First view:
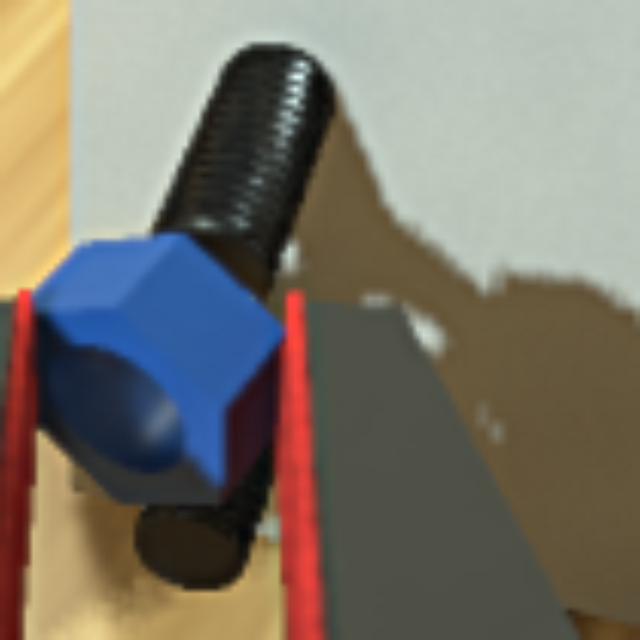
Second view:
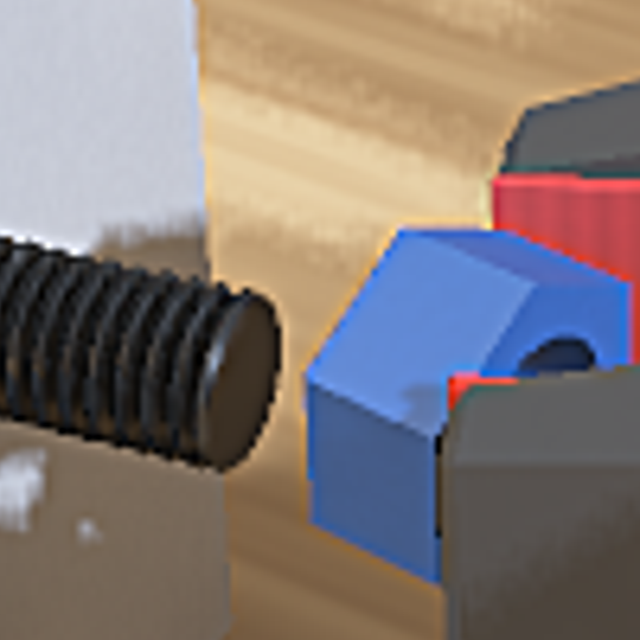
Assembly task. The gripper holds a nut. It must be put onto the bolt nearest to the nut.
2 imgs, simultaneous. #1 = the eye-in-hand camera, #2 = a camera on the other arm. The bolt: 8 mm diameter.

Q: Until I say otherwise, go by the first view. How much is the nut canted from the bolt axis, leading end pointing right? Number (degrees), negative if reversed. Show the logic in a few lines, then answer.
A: Leading end at (183,332)
10 mm back along its center line: (83,448)
If it were straight, that would be at (131,463)
The difference has a component of 50.3 px left
At about 19.52 px/mm, that's 50.3 / 19.52 = 2.6 mm
Its rear end leans asin(2.6 / 10) = 15° that way, so its leading end points right
Answer: +15
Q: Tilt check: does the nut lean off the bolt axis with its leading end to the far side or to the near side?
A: near side
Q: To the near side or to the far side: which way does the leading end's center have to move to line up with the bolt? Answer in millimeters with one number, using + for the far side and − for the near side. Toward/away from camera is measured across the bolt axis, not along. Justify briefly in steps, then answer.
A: The first view: leading end at (183,332), bolt at (204,275)
The second view: leading end at (402,372), bolt at (246,384)
Let g be the gap along the axis, d the offset away from the first view's camera, and s the offset to the right in the first view
s ≈ 0.1 mm
In the first view it looks 3.3 mm out along the axis: 0.69 g + 0.72 d = 3.3
In the second view it looks -1.9 mm across the axis (down is positive): 0.9 d - 0.43 s = -1.9
Solving: g = 6.9 mm, d = -2.1 mm
Answer: +2.1
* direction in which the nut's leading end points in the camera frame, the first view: [0.52, -0.59, 0.62]
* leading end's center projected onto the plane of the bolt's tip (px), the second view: (249,337)
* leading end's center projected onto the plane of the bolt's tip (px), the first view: (215,251)
